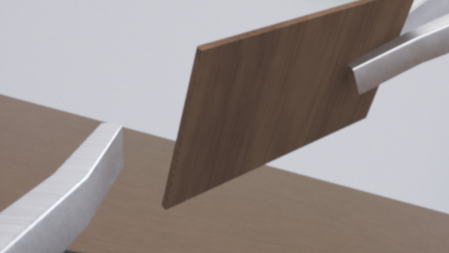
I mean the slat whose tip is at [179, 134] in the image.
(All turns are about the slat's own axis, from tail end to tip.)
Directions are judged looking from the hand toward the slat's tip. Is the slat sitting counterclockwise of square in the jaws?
Yes

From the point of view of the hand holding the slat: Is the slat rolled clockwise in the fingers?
No

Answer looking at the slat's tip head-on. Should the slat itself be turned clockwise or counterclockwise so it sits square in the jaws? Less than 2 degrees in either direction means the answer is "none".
Counterclockwise
